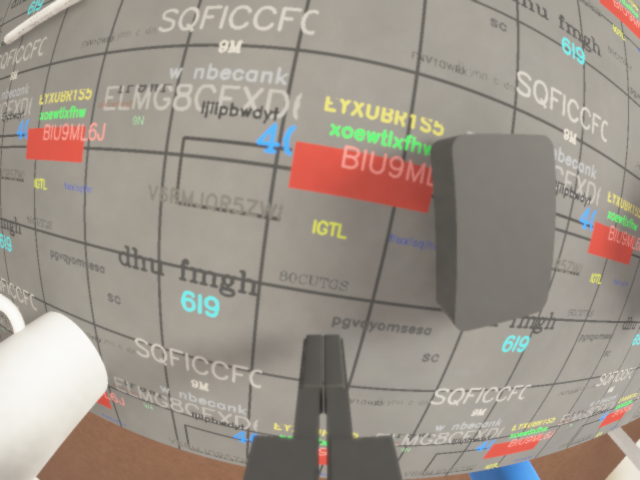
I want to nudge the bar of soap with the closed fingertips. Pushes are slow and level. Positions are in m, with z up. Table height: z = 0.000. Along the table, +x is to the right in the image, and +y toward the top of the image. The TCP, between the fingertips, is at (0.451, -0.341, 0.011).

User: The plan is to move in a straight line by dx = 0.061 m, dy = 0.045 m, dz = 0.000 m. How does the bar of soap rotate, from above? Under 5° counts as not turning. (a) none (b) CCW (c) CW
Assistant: a
